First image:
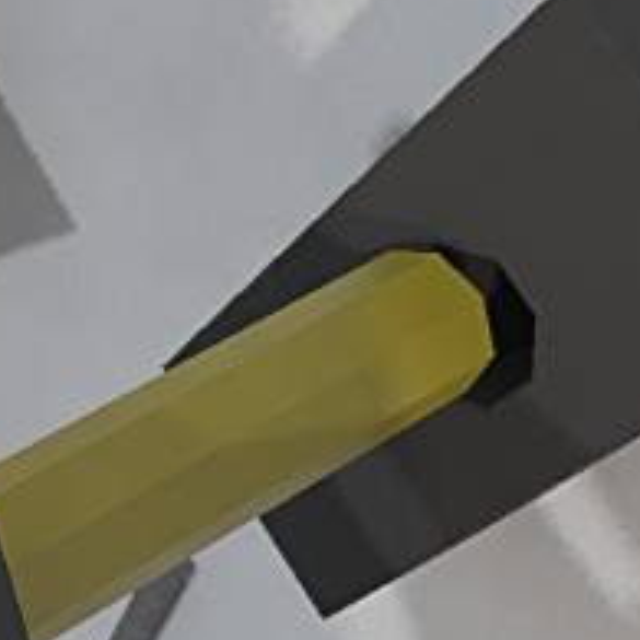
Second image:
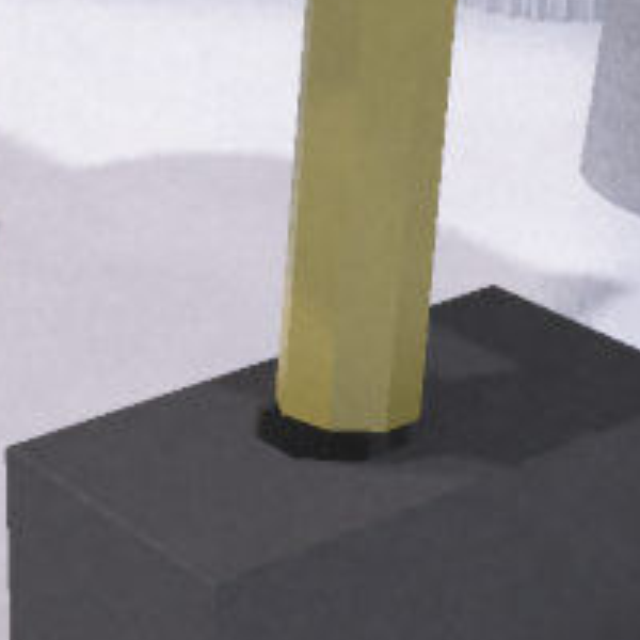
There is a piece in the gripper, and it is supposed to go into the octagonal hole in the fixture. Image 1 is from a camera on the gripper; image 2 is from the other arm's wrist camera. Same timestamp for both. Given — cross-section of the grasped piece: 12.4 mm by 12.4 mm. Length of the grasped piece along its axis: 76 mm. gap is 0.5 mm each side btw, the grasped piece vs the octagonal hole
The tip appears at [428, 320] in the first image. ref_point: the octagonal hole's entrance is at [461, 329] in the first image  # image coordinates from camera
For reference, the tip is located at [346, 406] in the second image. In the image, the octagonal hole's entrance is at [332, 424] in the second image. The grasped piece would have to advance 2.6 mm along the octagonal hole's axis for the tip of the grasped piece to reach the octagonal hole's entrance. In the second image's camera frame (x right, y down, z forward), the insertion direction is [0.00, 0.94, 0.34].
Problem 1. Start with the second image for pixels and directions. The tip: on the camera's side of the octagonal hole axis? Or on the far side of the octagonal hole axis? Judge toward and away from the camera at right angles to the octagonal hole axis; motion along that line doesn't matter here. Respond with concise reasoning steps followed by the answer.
The second image: tip at [346, 406], octagonal hole at [332, 424]
The first image: tip at [428, 320], octagonal hole at [461, 329]
Let g be the gap along the axis, d the offset away from the second image's camera, and s the offset to the right in the second image
s ≈ 1.3 mm
In the second image it looks 1.7 mm out along the axis: 0.89 g + 0.45 d = 1.7
In the first image it looks -1.9 mm across the axis (down is positive): 0.85 d - 0.53 s = -1.9
Solving: g = 2.6 mm, d = -1.4 mm
Answer: Camera's side

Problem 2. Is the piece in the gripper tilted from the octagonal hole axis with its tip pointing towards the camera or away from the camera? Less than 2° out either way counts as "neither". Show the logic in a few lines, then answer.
Tip at [346, 406]
30 mm back along its center line: [373, 82]
If it were straight, that would be at [356, 92]
The difference has a component of 12.0 px away from the camera
At about 3.65 px/mm, that's 12.0 / 3.65 = 3.3 mm
Its tail end leans asin(3.3 / 30) = 6° that way, so its tip points towards the camera
Answer: Towards

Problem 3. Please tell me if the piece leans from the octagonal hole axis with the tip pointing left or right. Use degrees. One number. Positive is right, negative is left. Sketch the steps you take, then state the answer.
Tip at [346, 406]
30 mm back along its center line: [373, 82]
If it were straight, that would be at [356, 92]
The difference has a component of 17.3 px right
At about 11.57 px/mm, that's 17.3 / 11.57 = 1.5 mm
Its tail end leans asin(1.5 / 30) = 3° that way, so its tip points left
Answer: -3

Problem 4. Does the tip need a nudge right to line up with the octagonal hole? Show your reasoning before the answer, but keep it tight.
Tip at [346, 406], octagonal hole at [332, 424]
Gap along the axis ≈ 2.6 mm
Pushed straight in, it lands at [346, 432]
Its miss has a component of 14.2 px right
Scale that way ≈ 11.0 px/mm
Offset = 14.2 / 11.0 = 1.3 mm
Answer: No
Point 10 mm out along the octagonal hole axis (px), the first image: [384, 366]
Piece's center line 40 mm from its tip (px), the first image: [65, 527]
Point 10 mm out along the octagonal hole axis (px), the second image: [334, 325]
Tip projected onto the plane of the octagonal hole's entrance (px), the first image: [448, 311]

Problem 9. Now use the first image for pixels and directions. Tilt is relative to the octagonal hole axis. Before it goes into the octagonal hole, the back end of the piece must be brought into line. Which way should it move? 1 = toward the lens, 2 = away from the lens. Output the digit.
1

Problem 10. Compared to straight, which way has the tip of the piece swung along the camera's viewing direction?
Toward the camera
